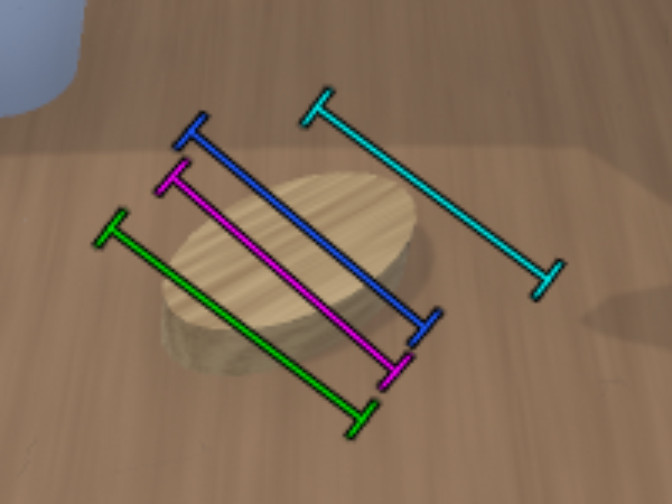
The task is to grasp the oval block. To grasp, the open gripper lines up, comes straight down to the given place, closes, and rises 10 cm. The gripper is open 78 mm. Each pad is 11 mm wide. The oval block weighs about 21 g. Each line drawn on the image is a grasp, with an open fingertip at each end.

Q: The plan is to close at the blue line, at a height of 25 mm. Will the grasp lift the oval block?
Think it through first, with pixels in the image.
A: Open fingertips: (190, 131) and (424, 328)
Way in: clear.
Between the pads: nothing. They close 8 mm short of it.
Answer: No.
